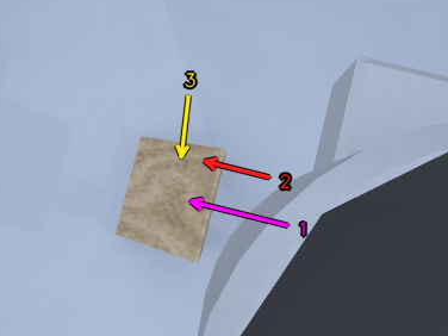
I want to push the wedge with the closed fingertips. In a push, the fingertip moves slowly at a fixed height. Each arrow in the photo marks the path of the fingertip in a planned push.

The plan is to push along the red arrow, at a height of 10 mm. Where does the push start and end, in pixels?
From [268, 177] to [205, 161]

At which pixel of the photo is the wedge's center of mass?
[180, 198]

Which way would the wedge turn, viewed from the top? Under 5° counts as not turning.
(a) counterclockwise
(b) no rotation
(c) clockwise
a
